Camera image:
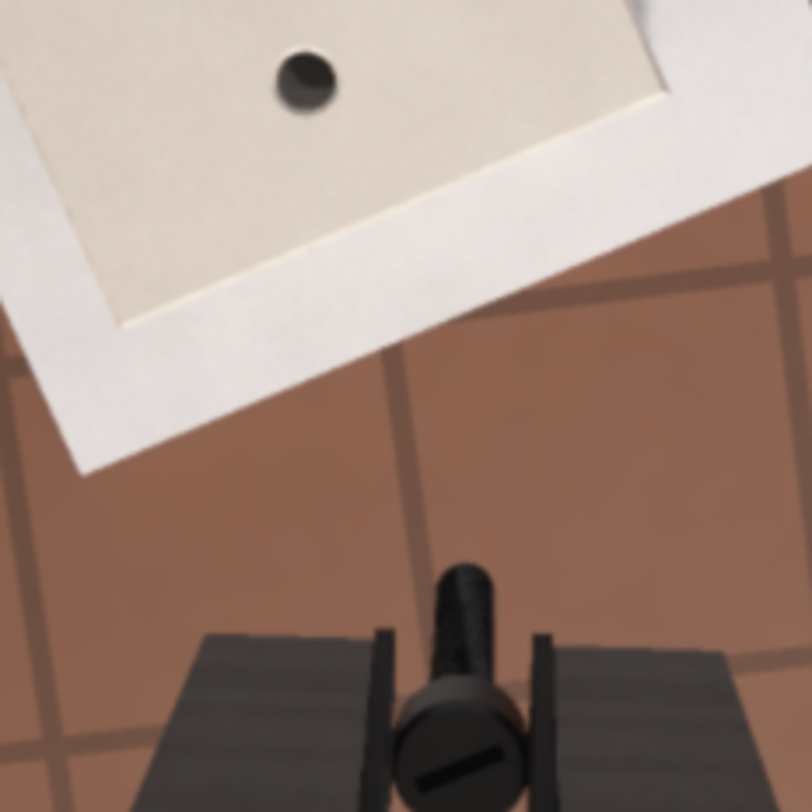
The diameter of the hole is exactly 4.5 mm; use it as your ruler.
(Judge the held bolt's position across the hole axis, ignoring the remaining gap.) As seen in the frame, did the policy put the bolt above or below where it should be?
Below
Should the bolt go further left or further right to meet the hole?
left
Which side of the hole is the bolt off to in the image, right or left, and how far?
Right, 12.6 mm
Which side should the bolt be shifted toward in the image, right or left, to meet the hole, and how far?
Left, 12.6 mm
